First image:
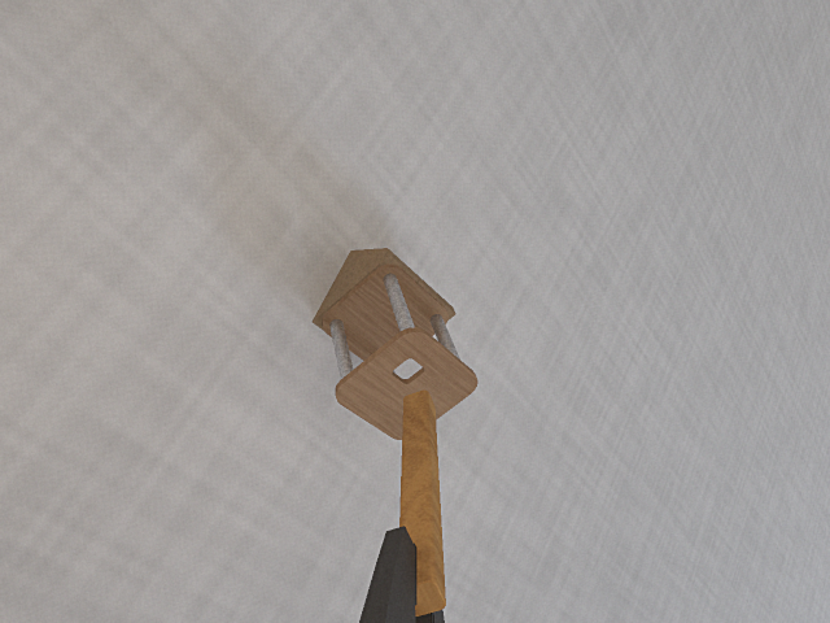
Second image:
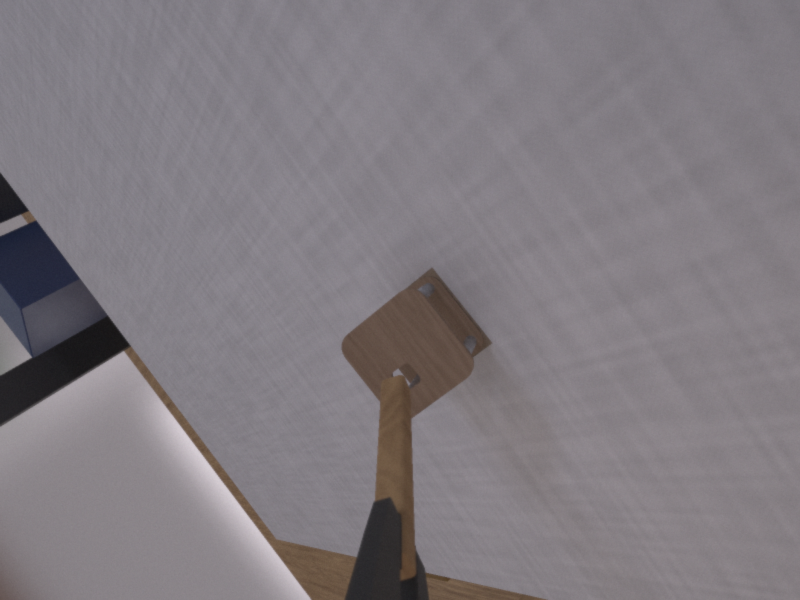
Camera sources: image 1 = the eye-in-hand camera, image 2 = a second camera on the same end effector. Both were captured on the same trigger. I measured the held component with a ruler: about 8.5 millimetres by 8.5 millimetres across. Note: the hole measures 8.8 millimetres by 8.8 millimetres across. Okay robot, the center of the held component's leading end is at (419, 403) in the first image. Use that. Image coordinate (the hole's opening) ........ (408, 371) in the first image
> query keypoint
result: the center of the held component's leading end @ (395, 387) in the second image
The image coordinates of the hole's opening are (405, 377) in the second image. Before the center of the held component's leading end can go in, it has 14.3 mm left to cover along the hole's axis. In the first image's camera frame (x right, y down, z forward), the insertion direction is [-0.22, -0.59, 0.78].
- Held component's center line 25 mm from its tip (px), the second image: (395, 430)
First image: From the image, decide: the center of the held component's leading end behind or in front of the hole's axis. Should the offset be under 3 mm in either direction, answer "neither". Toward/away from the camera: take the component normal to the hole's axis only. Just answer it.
neither
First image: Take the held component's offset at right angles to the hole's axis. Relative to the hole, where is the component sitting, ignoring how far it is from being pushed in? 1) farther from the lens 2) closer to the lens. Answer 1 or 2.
1
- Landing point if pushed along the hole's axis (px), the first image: (409, 373)
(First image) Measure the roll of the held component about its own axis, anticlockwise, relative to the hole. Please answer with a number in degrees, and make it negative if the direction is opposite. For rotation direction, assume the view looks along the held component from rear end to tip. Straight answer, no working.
-21
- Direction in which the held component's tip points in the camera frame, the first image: [0.00, -0.39, 0.92]
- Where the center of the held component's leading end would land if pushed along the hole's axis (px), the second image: (404, 375)
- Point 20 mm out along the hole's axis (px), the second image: (393, 394)
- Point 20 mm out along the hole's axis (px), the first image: (422, 414)
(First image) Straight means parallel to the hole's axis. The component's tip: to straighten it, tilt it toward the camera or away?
Toward, by 17°.
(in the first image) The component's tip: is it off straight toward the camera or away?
Away, by 17°.
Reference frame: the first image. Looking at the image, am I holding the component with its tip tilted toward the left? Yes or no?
No
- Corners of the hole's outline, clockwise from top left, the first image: (389, 373), (410, 357), (426, 370), (406, 385)
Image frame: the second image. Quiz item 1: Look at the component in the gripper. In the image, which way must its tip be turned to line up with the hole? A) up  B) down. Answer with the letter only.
B
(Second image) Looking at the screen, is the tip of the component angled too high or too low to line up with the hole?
Too high
